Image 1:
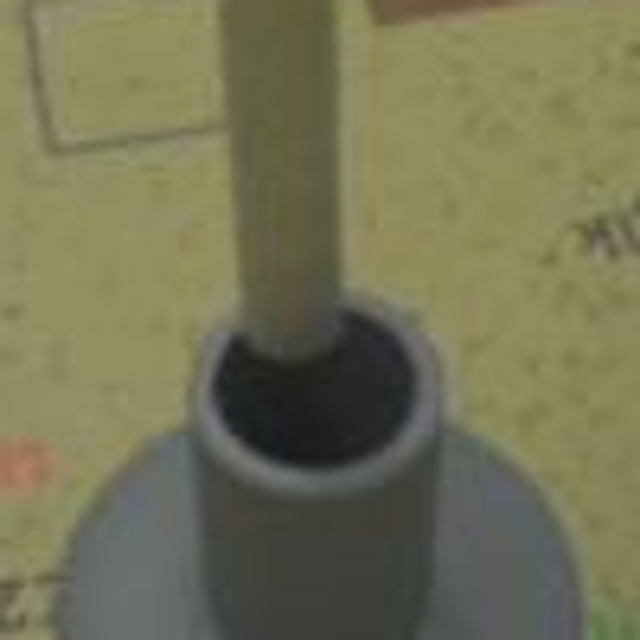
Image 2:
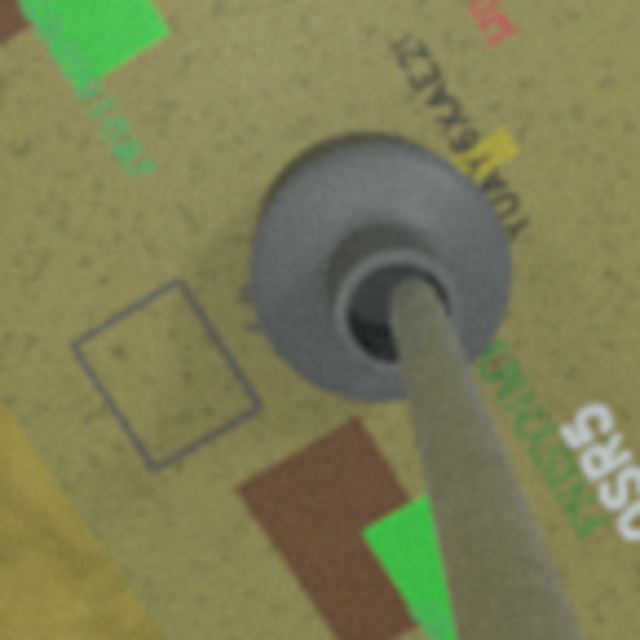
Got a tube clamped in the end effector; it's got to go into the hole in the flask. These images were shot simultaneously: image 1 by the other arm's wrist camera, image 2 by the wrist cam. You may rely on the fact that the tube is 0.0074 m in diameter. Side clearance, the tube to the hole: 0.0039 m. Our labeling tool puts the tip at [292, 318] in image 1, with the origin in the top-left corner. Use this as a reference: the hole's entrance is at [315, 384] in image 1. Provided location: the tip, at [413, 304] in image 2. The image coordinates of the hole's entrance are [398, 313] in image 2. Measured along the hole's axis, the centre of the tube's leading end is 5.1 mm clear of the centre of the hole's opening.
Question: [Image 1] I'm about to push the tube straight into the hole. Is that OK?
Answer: Yes. It's lined up and straight, so slide it straight in.
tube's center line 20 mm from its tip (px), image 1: [283, 152]
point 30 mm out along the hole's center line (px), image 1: [312, 124]
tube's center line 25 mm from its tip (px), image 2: [425, 340]
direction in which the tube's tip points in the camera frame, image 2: [0.10, -0.12, 0.99]
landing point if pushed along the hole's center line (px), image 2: [410, 297]
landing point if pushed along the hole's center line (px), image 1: [293, 358]

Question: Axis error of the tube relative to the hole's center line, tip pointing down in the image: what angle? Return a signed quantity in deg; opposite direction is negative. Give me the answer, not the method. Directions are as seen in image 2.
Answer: 0
